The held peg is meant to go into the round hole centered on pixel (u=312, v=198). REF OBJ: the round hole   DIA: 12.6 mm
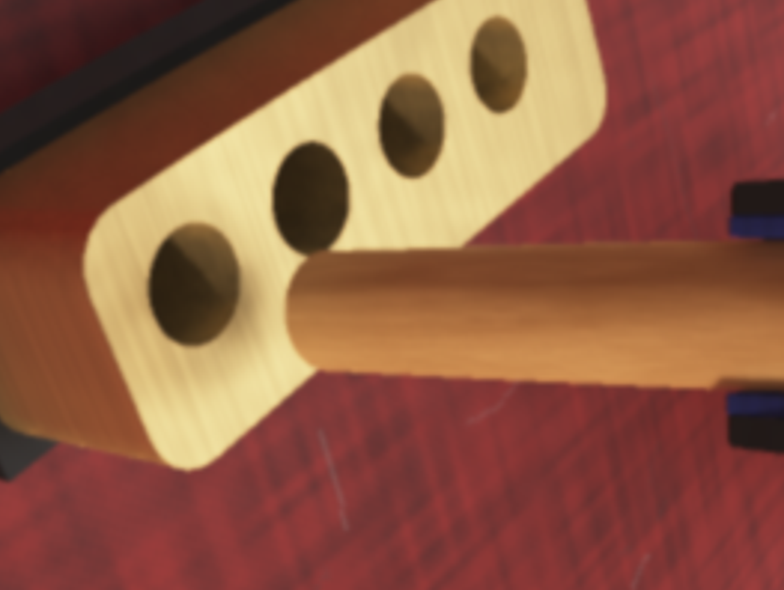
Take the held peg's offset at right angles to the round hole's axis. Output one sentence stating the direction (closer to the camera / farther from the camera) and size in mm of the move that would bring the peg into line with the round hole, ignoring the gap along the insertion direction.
Move it 5 mm farther from the camera.
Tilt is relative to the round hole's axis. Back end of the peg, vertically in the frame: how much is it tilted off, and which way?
3°, up
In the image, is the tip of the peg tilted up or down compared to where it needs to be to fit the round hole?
down
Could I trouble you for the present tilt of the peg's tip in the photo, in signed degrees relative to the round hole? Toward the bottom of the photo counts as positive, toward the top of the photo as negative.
+3°
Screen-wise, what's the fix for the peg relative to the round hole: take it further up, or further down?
Take it further up on the screen.
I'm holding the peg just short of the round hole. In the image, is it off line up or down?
down
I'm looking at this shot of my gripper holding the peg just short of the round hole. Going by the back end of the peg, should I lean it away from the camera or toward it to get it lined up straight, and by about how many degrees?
Away from the camera, 3°
